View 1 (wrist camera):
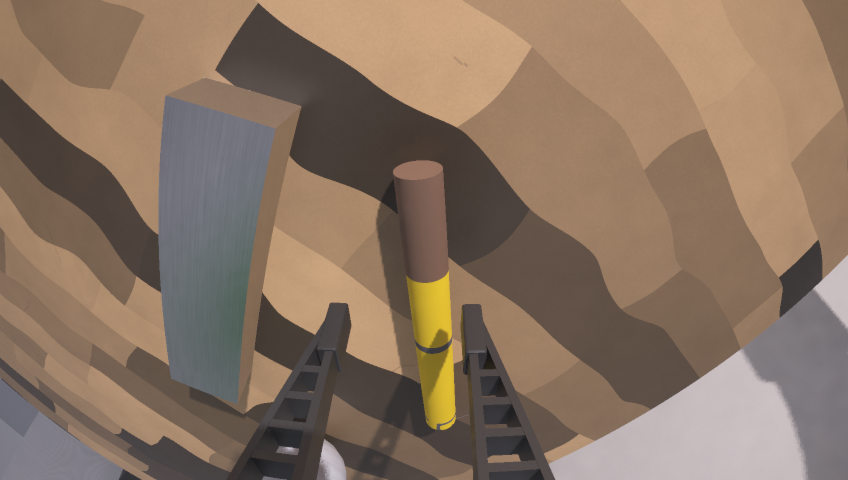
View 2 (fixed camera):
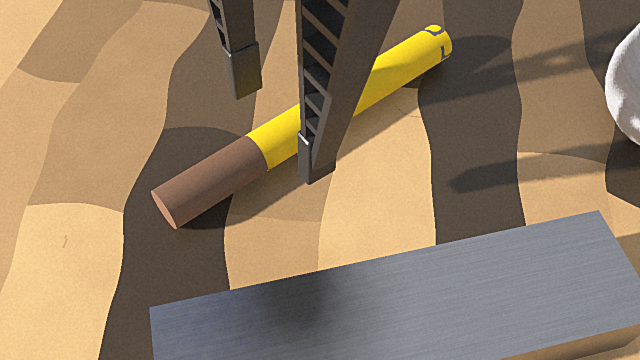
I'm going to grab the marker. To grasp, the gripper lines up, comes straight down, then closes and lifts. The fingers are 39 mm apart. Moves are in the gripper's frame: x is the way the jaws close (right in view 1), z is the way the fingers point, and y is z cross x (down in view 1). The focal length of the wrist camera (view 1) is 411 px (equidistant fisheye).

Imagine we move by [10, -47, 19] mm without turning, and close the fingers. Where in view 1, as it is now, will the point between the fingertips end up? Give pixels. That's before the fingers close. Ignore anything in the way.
[434, 168]

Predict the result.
It's held firmly, and lifts cleanly.

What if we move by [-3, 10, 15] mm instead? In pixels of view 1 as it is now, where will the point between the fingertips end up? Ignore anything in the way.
[399, 307]
